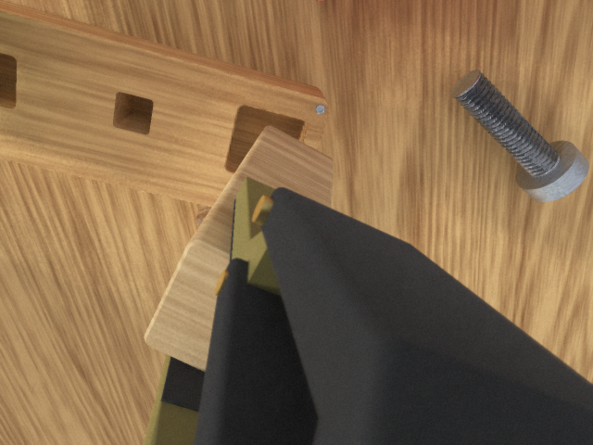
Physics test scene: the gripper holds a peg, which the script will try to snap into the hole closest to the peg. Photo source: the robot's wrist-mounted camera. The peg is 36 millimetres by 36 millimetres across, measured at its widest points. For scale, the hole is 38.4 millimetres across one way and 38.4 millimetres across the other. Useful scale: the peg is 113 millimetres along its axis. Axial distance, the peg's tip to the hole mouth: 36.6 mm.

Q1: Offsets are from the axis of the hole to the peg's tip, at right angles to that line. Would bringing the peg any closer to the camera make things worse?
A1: No

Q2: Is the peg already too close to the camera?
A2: No

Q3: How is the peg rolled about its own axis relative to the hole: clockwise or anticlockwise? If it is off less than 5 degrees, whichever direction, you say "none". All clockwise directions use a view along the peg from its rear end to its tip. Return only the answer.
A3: clockwise

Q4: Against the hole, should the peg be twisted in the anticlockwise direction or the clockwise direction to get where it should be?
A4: anticlockwise
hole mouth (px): x=265, y=147

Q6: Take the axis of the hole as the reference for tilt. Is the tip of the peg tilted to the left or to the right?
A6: The tip is tilted to the right.

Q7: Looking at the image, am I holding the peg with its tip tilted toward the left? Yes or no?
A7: No
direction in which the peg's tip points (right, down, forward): [0.11, -0.41, 0.90]
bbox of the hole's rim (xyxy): [224, 103, 309, 187]
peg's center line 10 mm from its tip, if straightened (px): x=284, y=181
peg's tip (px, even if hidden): x=284, y=173
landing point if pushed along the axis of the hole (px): x=282, y=151
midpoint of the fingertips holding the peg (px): x=244, y=268
